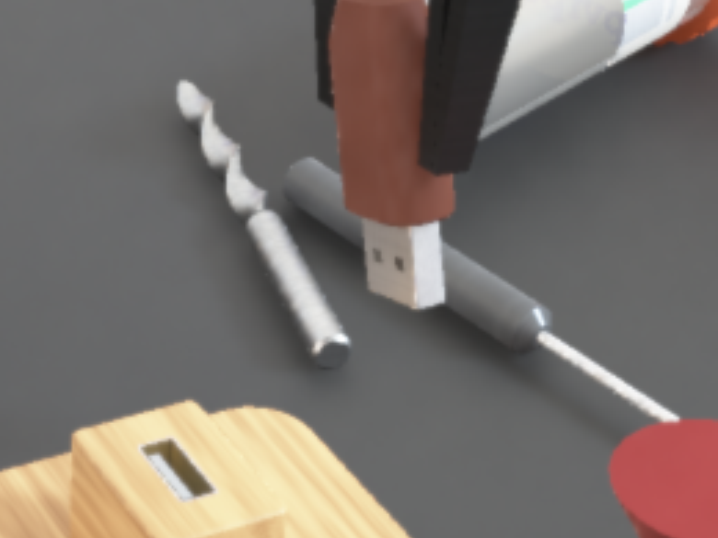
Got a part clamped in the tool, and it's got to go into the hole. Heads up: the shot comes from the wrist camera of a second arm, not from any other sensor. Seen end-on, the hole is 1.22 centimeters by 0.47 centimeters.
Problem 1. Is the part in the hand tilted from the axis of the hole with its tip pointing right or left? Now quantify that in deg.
10° right
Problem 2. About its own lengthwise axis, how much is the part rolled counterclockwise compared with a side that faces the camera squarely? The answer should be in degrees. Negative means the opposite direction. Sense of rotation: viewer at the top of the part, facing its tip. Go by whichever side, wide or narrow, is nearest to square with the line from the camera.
32
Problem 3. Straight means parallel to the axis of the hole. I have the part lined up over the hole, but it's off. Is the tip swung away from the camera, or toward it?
Toward the camera.
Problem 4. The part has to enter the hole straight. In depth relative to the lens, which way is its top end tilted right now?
Away from the lens
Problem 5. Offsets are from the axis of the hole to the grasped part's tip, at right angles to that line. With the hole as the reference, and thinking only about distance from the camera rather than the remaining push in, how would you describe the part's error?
Further from the camera than the target
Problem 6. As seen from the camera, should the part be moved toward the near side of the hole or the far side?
near
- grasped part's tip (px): [406, 296]
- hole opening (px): [177, 469]
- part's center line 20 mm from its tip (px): [393, 152]
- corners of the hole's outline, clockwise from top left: [138, 447], [171, 438], [216, 491], [182, 501]
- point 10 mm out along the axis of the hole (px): [180, 405]
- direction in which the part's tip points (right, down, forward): [0.13, 0.94, 0.32]
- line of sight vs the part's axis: 71°
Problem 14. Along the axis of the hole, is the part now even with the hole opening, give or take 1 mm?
no
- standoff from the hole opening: 9.1 mm
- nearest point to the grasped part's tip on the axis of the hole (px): [180, 411]
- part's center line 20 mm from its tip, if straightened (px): [420, 166]
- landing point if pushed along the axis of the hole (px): [400, 352]
